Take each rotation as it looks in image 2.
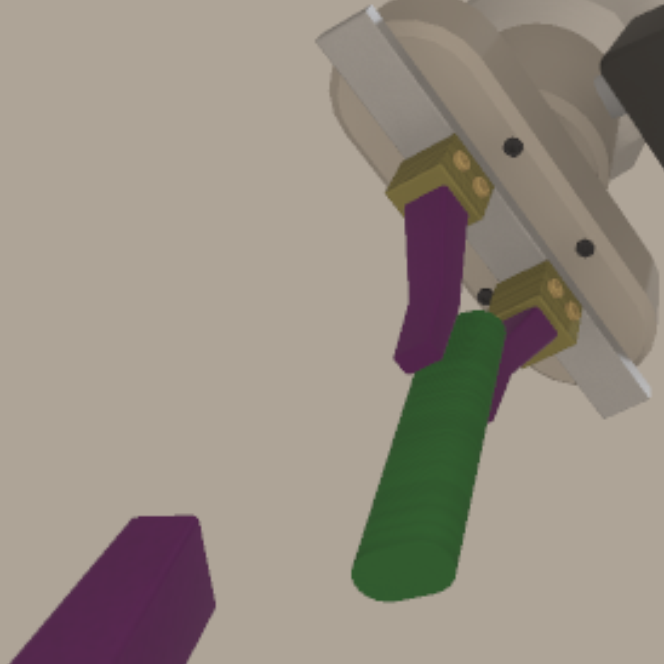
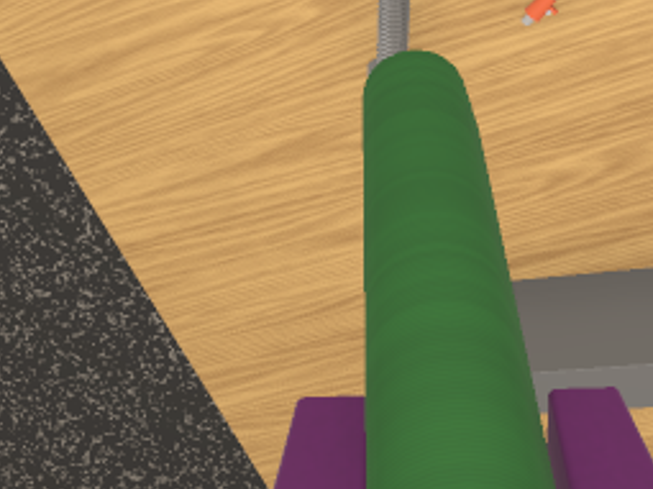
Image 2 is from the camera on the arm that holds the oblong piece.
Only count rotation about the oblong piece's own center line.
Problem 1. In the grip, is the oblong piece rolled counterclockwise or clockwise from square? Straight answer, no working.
Counterclockwise
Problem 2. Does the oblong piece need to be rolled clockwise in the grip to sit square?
Yes
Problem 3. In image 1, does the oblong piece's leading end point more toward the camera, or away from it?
Toward
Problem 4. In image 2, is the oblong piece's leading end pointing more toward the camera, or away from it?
Away
